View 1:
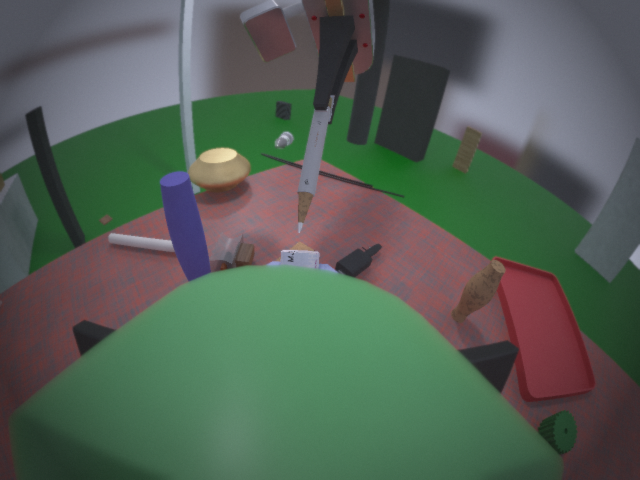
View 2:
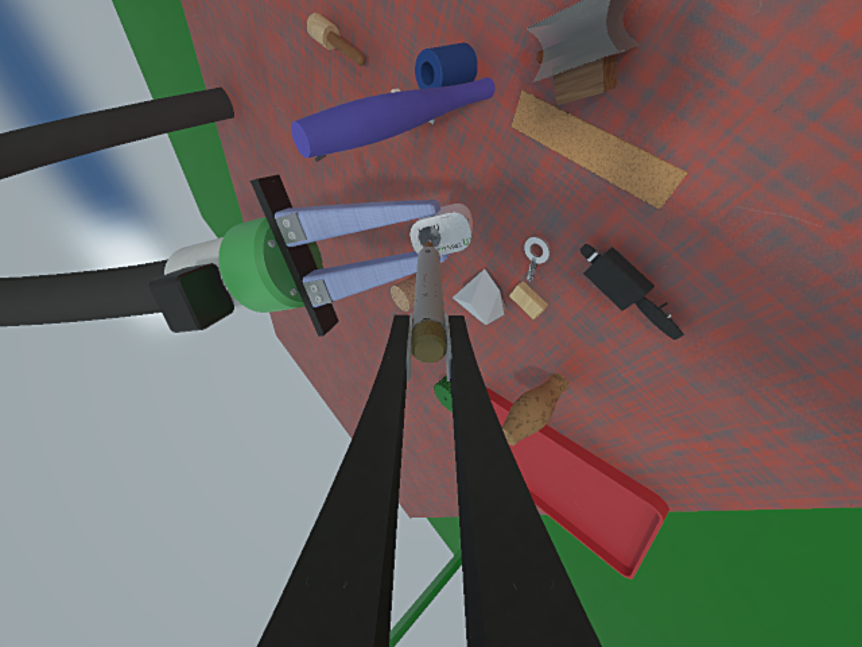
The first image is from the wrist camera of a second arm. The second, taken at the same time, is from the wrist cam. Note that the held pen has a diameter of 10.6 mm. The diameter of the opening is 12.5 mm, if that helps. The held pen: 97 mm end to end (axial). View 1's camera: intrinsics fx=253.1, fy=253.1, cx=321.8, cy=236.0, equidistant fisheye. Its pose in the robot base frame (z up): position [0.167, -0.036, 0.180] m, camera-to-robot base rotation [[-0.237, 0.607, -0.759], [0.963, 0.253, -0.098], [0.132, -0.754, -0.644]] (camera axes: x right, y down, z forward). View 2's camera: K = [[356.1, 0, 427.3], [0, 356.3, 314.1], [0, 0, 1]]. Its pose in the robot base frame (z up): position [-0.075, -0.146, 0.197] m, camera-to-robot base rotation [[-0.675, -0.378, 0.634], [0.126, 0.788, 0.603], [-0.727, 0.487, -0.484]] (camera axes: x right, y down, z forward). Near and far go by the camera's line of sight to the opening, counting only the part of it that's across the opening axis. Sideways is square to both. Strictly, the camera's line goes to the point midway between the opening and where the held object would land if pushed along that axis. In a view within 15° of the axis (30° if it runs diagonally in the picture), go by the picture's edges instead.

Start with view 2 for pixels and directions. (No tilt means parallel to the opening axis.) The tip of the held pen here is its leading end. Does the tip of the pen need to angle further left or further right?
Further right
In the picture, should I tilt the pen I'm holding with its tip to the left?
No
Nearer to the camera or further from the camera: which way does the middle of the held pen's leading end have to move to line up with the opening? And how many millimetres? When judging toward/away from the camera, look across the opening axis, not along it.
Further, 1.7 mm
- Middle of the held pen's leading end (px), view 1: (299, 232)
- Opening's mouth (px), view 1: (299, 251)
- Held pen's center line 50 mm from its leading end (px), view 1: (313, 154)
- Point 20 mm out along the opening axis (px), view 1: (301, 216)
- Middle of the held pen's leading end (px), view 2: (429, 240)
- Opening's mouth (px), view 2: (429, 237)
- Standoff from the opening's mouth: 10.8 mm
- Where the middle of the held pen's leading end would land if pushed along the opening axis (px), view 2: (431, 235)
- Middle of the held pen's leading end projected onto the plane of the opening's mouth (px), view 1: (298, 251)
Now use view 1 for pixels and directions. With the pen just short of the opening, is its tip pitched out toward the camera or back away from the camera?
Out toward the camera
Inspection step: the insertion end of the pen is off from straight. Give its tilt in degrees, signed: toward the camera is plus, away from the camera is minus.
6°
